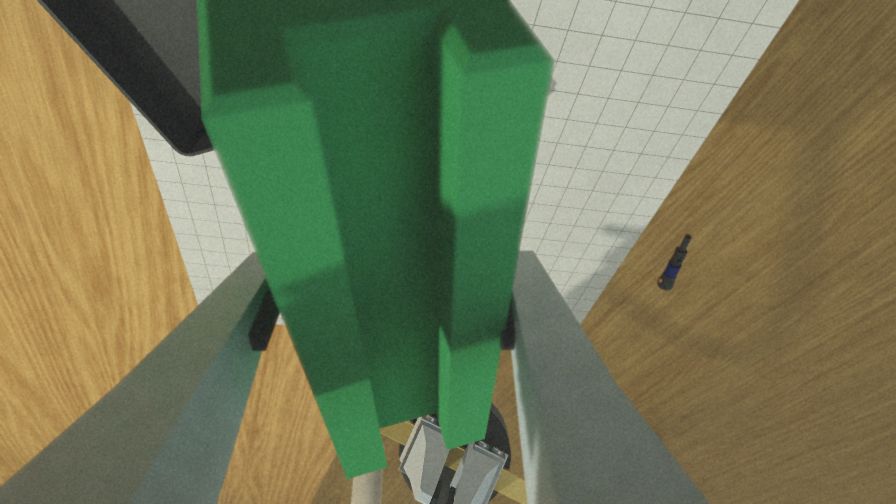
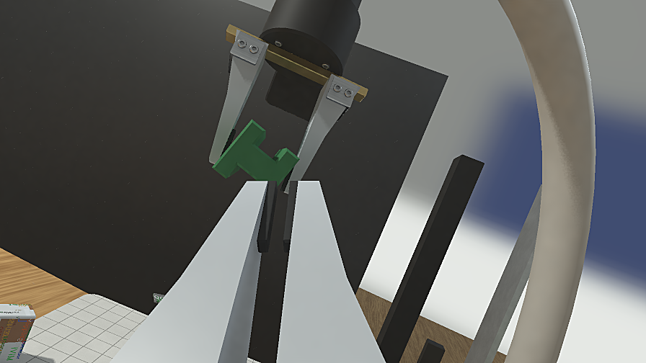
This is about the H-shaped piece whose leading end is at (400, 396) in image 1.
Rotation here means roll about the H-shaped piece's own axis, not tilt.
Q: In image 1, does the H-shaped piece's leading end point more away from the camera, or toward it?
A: Away
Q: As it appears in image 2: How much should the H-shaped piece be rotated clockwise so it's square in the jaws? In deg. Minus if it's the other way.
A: -17
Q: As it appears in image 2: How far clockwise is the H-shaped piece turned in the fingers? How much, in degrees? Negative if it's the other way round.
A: 17
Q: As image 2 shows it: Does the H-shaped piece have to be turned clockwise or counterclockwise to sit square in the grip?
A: Counterclockwise
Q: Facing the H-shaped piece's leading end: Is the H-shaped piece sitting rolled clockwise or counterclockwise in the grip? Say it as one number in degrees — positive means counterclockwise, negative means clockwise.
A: -17
